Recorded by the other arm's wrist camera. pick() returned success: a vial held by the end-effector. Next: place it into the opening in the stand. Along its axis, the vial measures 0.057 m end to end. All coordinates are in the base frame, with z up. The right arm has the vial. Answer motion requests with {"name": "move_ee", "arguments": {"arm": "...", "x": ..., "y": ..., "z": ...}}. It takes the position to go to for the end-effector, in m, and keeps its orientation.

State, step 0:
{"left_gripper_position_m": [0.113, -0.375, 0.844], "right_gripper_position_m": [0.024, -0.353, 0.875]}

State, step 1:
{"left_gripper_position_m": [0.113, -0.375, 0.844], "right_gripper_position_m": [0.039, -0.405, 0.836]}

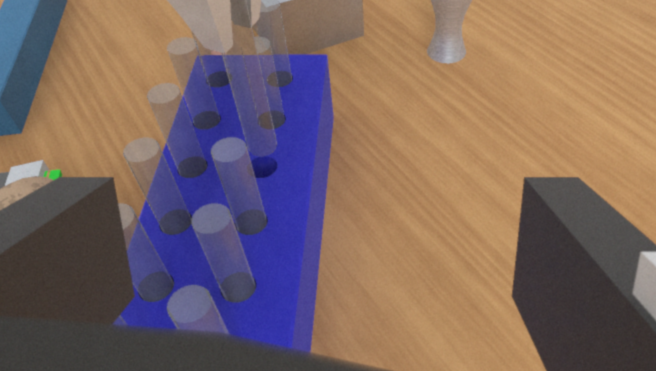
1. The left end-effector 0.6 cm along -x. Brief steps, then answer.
Now at [0.113, -0.375, 0.844]
Move by [-0.006, 0.000, 0.000]
x: 0.113 - 0.006 = 0.107
y: -0.375 + 0.000 = -0.375
z: 0.844 + 0.000 = 0.844
Answer: {"name": "move_ee", "arguments": {"arm": "left", "x": 0.107, "y": -0.375, "z": 0.844}}
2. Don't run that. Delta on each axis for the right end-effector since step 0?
[0.015, -0.052, -0.039]
